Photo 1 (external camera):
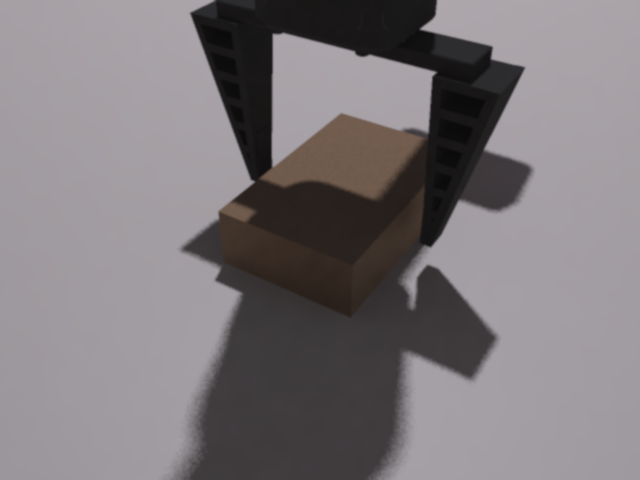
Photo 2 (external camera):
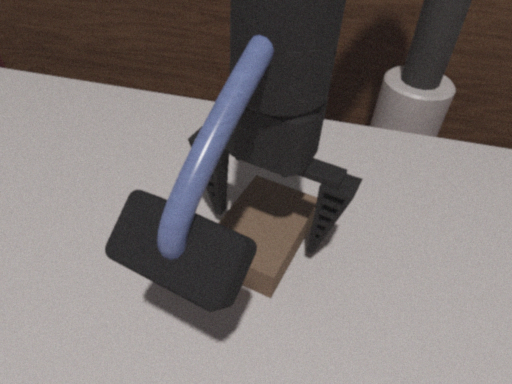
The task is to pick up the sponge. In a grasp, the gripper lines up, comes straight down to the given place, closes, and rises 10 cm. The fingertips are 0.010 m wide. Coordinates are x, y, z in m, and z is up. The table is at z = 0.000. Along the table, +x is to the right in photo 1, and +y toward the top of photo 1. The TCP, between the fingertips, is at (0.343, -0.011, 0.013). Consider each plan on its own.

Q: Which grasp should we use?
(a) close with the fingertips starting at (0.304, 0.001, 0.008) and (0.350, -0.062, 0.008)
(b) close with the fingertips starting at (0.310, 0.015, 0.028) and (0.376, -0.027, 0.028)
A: (a)

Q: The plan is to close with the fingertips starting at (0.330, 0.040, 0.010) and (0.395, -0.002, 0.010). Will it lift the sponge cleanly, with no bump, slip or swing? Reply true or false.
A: true

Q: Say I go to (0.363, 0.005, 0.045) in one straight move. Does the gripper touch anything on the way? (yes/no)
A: no

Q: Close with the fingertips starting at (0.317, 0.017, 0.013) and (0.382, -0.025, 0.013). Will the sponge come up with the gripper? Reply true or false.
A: true

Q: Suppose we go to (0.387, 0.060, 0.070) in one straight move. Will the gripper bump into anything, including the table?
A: No.

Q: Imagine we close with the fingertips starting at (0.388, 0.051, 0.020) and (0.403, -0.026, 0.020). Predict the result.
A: A finger catches its edge, and pushes it aside.

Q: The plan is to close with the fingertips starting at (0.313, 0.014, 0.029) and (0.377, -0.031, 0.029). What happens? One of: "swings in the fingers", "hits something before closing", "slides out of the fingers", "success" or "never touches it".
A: never touches it

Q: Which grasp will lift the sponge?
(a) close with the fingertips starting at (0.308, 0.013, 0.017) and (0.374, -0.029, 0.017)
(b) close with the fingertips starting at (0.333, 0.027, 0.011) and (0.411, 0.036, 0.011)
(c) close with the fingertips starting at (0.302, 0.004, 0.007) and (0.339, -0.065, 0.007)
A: (a)

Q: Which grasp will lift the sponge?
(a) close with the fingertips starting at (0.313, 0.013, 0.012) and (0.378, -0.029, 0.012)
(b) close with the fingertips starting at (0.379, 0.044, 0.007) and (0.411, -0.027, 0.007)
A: (a)

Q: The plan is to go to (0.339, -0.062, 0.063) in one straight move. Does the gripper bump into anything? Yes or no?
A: No

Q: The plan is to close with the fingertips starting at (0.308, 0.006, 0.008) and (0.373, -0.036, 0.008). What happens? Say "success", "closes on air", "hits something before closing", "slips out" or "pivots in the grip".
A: success
